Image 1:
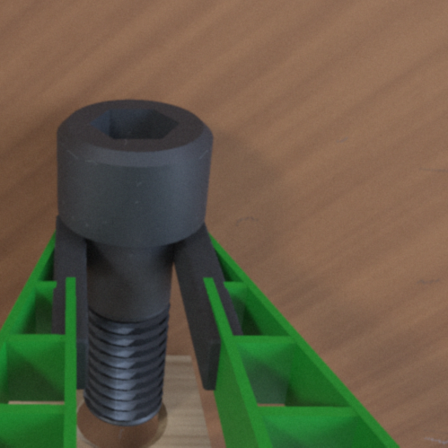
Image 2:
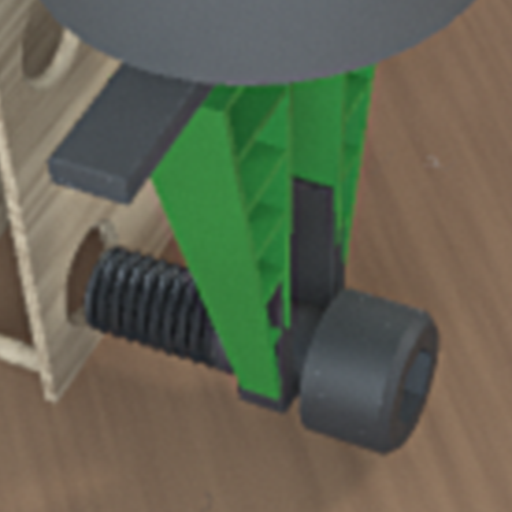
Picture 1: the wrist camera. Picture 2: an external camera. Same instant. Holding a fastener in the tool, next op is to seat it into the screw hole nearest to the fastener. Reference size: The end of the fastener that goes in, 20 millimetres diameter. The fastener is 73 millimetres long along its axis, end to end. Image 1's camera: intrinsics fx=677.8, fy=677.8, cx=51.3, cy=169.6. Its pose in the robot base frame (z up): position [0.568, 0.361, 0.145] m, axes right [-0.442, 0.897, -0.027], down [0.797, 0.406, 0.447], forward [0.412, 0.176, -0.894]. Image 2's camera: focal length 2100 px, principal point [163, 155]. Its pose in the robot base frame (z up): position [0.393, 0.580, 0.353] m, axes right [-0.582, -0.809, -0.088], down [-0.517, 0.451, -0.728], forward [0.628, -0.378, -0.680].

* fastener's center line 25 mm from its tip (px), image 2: [205, 319]
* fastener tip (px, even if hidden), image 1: [122, 397]
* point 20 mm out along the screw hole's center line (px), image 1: [119, 350]
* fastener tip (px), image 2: [103, 286]
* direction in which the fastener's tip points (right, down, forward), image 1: [0.01, 0.89, 0.45]
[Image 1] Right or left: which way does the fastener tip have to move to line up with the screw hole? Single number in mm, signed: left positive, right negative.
1.1
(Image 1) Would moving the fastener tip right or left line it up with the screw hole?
left
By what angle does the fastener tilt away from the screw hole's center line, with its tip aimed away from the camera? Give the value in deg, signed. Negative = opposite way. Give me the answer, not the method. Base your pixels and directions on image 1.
0.0
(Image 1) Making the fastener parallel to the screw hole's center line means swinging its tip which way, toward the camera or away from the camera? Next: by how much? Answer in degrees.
0.0°
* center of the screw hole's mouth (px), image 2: [91, 273]
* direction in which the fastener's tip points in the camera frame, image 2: [-0.89, -0.26, 0.39]
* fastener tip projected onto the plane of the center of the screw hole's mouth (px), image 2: [89, 282]
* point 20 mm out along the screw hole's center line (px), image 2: [172, 298]
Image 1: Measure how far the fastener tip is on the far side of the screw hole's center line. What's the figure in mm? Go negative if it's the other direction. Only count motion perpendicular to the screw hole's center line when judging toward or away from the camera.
1.8
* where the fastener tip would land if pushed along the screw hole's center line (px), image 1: [122, 408]
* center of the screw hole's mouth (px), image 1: [117, 413]
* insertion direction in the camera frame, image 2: [-0.89, -0.26, 0.39]
